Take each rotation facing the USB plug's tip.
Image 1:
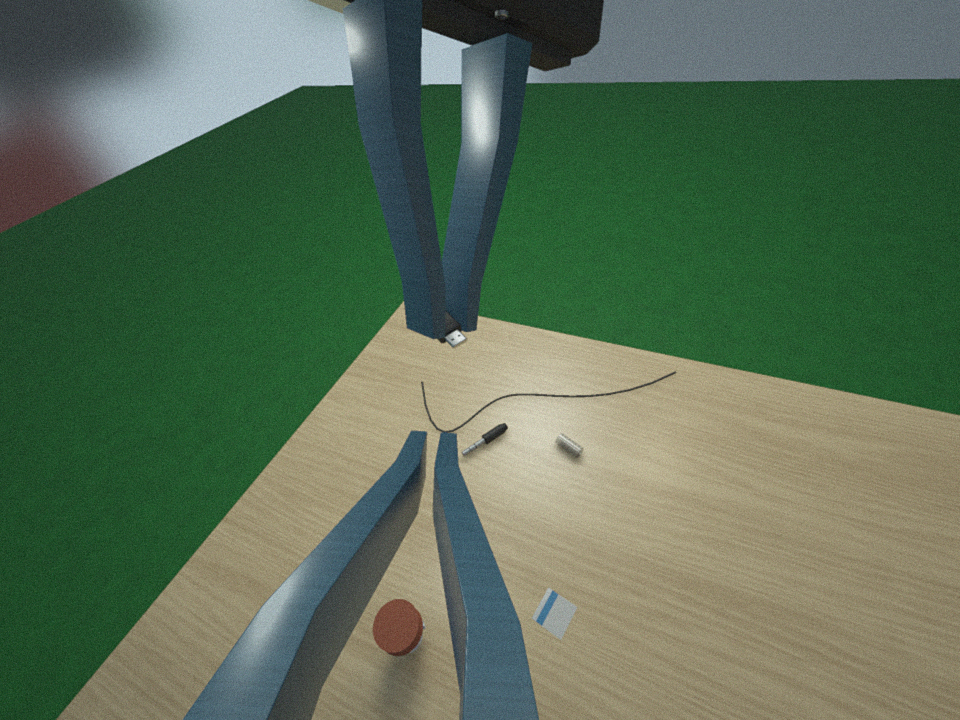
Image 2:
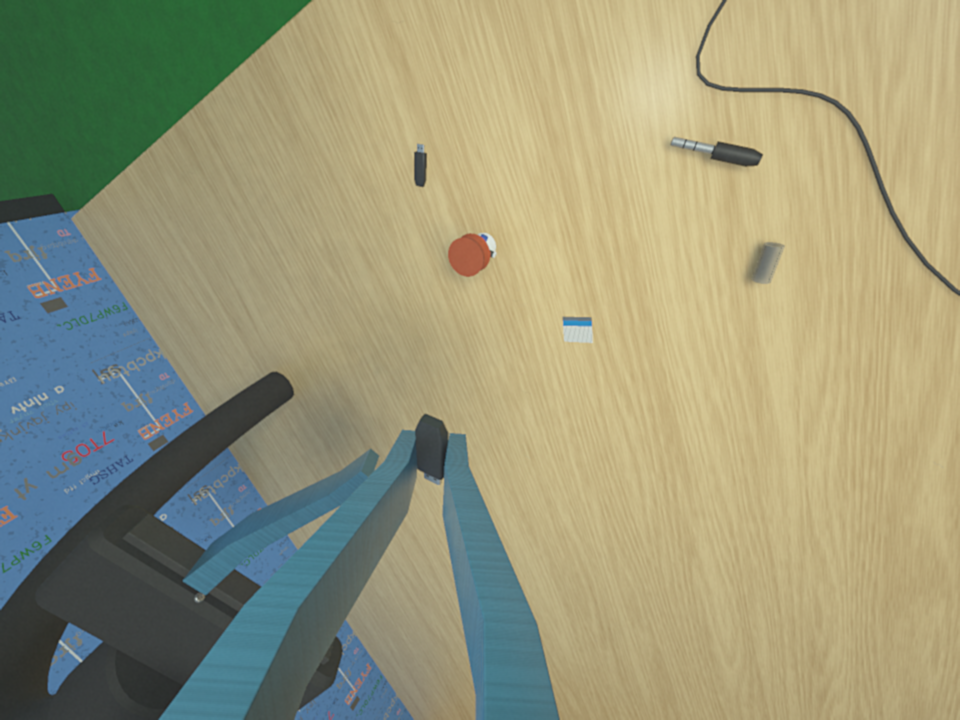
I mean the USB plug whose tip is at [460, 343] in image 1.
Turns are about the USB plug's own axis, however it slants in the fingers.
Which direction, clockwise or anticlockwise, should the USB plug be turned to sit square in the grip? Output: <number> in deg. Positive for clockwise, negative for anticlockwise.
24

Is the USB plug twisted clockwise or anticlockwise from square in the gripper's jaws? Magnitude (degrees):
Anticlockwise, 24 degrees
